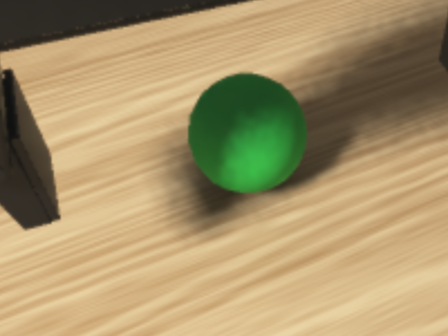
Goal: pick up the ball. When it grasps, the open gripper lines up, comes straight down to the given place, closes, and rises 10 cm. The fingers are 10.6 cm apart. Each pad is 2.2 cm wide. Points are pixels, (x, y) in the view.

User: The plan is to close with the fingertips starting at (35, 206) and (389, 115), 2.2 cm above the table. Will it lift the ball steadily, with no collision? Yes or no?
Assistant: Yes
